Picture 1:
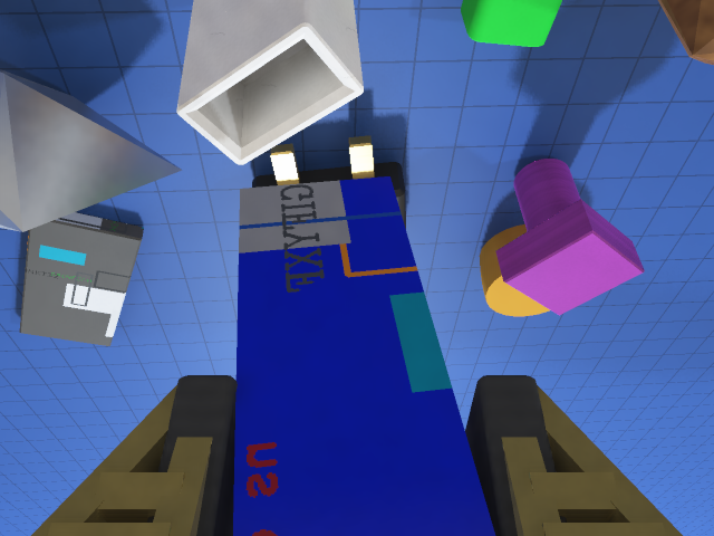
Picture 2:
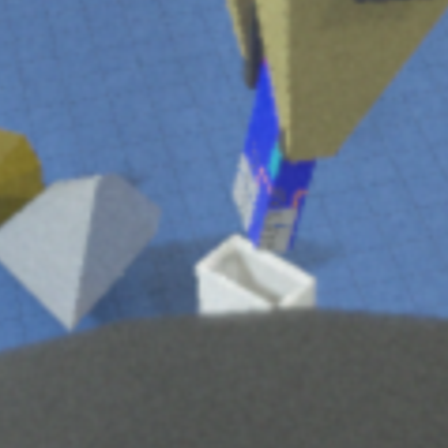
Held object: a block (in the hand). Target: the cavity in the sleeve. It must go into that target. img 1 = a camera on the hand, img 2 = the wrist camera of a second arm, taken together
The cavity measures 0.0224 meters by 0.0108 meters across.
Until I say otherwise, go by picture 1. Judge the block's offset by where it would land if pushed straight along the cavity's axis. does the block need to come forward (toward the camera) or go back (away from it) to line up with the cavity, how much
back, 1 mm
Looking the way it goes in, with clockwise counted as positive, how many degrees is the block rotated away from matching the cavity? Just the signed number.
+34.4
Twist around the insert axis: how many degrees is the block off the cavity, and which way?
34.4°, clockwise
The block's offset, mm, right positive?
7 mm
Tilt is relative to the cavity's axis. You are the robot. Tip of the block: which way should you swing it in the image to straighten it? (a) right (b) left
a
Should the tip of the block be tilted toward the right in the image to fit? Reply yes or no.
yes
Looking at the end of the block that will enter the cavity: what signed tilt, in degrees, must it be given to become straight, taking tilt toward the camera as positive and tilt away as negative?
11.7°
